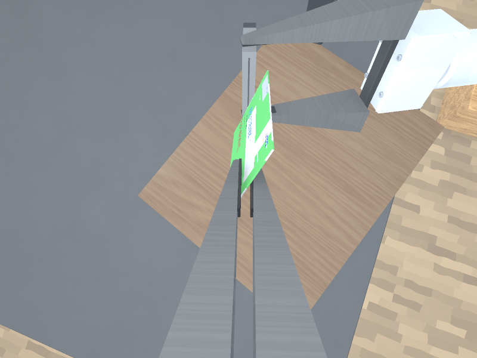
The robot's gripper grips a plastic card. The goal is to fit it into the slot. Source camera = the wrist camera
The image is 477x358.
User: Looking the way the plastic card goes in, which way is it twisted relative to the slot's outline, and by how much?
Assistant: Clockwise, 25°
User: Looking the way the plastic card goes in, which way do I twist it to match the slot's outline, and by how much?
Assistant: Counterclockwise, 25°
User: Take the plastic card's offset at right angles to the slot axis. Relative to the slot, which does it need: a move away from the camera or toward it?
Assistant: away
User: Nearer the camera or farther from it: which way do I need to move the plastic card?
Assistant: Farther from it.
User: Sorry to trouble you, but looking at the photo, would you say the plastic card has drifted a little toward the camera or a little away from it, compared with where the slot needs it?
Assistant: toward
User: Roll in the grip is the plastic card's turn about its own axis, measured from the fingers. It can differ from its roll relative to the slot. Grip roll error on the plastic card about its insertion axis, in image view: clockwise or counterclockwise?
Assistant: clockwise
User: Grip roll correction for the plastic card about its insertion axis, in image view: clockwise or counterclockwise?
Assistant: counterclockwise
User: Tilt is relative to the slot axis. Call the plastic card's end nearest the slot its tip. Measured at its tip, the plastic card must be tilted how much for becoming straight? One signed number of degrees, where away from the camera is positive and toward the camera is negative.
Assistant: -11°
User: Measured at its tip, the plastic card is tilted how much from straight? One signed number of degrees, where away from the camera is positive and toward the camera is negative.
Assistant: +11°
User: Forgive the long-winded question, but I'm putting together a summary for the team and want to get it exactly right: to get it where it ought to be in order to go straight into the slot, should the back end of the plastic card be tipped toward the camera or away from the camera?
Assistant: Away
